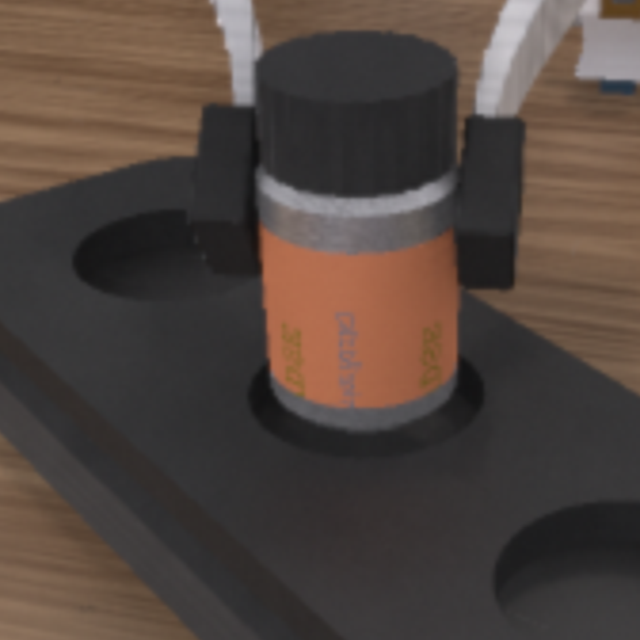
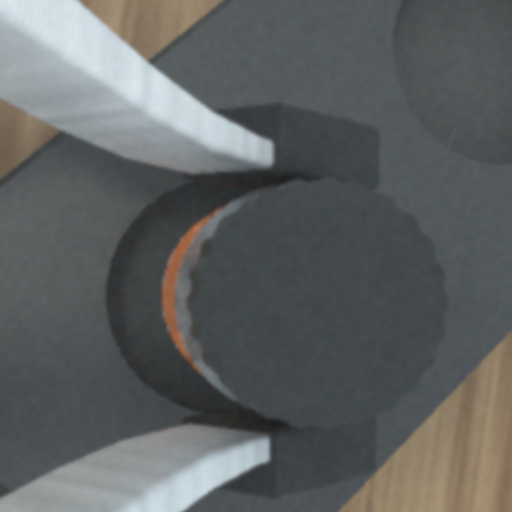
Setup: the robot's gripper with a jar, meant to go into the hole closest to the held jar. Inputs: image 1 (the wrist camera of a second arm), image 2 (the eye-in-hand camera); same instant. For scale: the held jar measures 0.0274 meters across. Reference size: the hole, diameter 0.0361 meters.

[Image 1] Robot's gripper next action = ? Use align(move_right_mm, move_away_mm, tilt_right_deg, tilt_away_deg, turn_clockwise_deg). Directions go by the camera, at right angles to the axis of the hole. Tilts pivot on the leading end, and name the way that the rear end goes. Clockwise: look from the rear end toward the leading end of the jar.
align(0.3, 2.9, 0, 0, 0)
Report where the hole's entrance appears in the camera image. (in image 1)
[366, 390]
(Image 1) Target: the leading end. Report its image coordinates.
[364, 388]
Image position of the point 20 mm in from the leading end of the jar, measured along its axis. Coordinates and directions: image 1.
[361, 265]
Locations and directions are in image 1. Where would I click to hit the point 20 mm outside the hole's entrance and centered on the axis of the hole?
[363, 269]
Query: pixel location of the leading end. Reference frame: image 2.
[258, 296]
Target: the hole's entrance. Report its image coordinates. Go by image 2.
[236, 296]
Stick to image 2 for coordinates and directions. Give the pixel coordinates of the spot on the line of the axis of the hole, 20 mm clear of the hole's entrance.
[256, 299]
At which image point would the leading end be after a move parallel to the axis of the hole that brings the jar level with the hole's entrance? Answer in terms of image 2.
[256, 295]
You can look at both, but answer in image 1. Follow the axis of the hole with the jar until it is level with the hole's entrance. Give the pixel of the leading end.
[364, 401]
